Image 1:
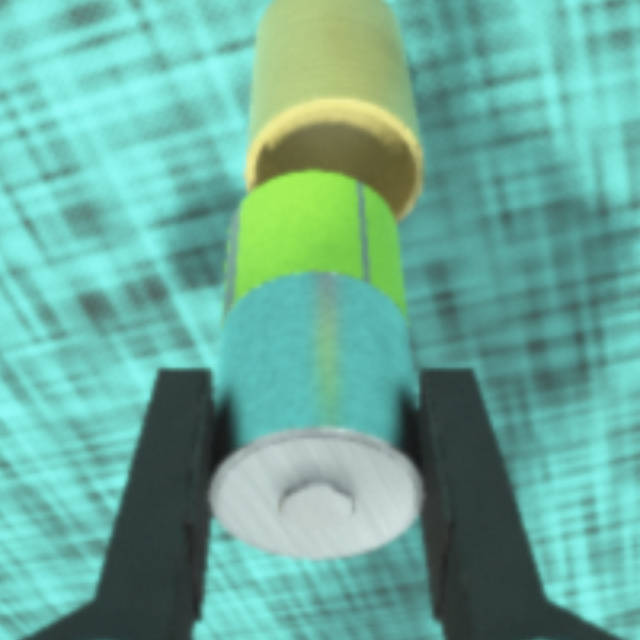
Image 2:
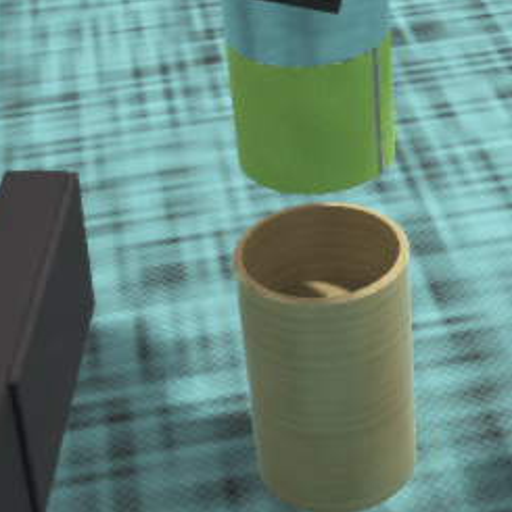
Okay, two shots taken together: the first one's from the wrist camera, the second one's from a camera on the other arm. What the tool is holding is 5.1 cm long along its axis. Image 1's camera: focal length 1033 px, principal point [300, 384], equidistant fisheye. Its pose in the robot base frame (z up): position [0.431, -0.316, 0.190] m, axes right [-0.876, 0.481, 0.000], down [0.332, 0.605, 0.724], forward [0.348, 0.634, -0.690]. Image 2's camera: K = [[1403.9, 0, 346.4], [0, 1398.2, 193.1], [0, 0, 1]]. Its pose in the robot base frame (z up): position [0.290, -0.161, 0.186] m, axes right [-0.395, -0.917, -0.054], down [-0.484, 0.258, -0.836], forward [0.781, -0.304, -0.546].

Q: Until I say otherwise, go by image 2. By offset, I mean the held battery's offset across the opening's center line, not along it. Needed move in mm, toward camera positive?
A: 4 mm
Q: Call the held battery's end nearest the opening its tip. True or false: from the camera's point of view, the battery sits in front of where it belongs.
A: False
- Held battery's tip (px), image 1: [313, 239]
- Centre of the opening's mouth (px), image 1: [335, 177]
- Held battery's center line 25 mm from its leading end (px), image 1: [314, 354]
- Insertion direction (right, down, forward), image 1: [0.00, -0.72, 0.69]
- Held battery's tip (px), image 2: [316, 153]
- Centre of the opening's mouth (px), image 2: [320, 249]
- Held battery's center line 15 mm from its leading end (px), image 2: [310, 73]
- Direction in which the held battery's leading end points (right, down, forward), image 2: [0.05, 0.84, 0.55]
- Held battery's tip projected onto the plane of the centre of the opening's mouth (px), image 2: [323, 236]
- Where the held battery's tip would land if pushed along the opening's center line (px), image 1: [312, 176]
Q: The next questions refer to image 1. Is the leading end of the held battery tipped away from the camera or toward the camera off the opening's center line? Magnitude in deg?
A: 0 deg
